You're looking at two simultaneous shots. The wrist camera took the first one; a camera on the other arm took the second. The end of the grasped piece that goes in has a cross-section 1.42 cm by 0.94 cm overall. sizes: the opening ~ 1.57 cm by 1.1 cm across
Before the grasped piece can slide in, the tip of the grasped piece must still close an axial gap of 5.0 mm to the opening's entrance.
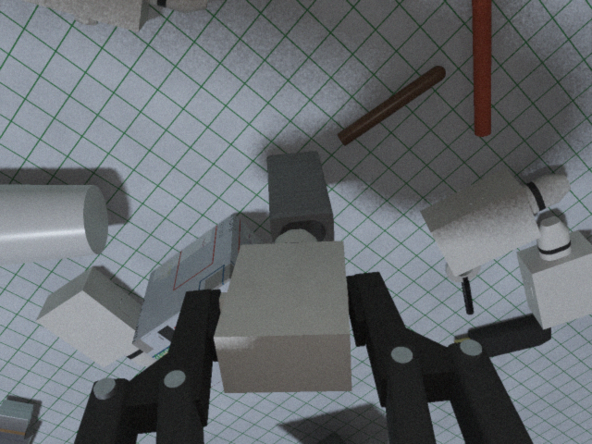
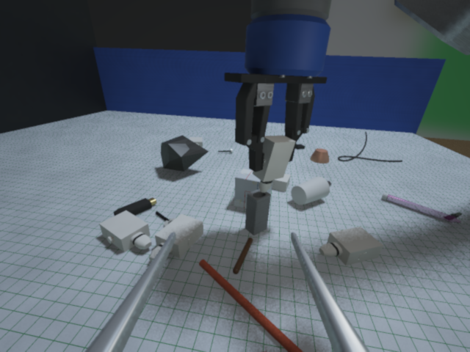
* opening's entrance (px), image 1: [303, 236]
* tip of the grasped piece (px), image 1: [297, 236]
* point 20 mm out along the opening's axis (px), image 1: [308, 273]
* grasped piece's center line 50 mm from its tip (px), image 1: [287, 336]
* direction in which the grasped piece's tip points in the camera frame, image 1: [0.05, -0.46, 0.89]
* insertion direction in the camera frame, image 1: [-0.07, -0.56, 0.83]
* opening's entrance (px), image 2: [259, 194]
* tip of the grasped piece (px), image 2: [263, 191]
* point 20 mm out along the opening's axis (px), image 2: [260, 177]
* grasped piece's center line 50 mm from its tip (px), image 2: [276, 148]
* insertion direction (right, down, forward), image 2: [-0.04, 0.90, 0.43]
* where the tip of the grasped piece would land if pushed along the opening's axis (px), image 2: [262, 195]
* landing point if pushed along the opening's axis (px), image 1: [296, 227]
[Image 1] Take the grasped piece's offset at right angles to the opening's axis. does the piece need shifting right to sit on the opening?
yes
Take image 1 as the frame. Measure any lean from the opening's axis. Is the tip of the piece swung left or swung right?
It's swung right.
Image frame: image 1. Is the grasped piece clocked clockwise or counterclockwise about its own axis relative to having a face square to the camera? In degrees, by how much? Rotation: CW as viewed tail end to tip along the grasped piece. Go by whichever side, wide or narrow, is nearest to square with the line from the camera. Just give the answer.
counterclockwise, 9 deg
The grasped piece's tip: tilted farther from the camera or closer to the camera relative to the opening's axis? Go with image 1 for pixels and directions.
farther
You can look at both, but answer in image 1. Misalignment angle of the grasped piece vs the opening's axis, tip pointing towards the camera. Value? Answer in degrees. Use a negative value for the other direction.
-7
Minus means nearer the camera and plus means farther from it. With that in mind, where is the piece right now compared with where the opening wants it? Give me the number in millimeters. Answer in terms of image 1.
-3.8 mm
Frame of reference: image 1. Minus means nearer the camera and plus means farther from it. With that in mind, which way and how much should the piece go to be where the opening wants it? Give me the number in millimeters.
+3.8 mm
